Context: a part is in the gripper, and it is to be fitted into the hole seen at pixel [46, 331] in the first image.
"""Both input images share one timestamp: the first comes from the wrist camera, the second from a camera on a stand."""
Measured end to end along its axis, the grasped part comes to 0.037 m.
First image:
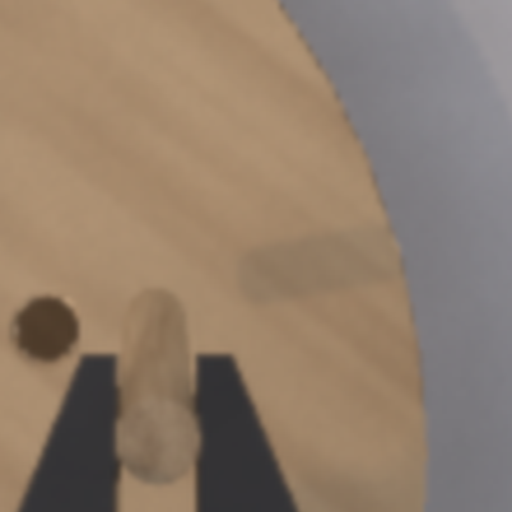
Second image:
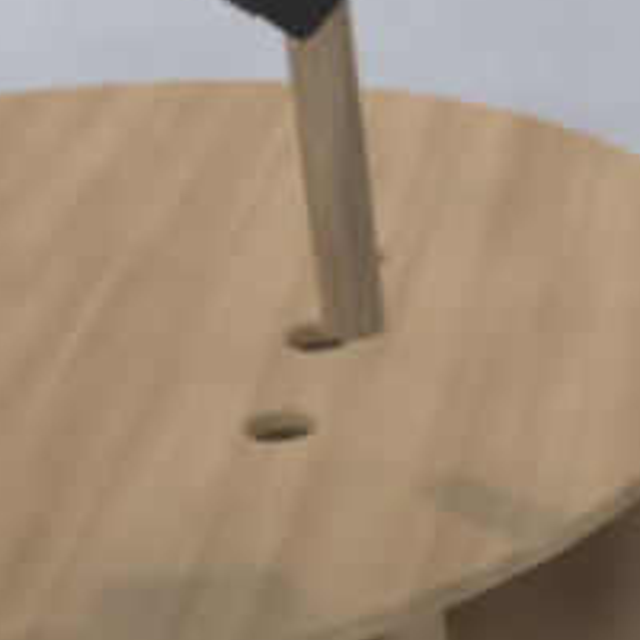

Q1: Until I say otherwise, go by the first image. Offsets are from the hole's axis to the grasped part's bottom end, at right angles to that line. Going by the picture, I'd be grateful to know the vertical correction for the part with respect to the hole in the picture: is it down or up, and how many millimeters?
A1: Down, 3.1 mm

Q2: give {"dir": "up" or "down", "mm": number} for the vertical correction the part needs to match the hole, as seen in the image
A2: {"dir": "down", "mm": 3.1}

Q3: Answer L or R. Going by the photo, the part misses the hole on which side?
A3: R

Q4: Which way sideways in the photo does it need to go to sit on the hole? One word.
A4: left
